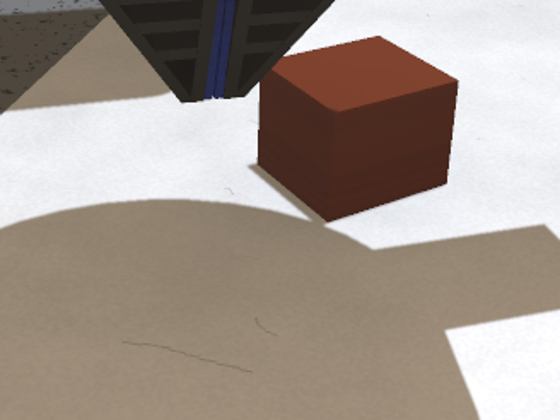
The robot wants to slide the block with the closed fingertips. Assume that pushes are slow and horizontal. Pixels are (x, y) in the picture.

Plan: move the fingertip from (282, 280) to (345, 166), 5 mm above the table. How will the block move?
It slides along with almost no turn.
